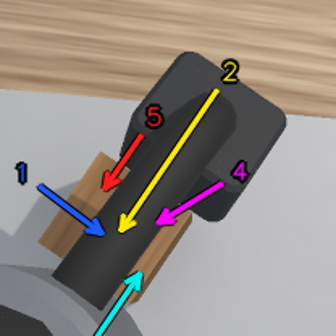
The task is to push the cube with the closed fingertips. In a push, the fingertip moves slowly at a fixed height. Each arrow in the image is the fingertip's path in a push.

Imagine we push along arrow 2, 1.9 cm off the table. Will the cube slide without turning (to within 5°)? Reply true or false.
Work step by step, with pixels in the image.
The push goes from (216, 90) to (121, 229).
In the image, it goes mostly down.
The center of mass is at (120, 230).
The push's line passes through the center of mass.
Pushing down, through the center of mass, slides it with almost no turn.
Answer: true
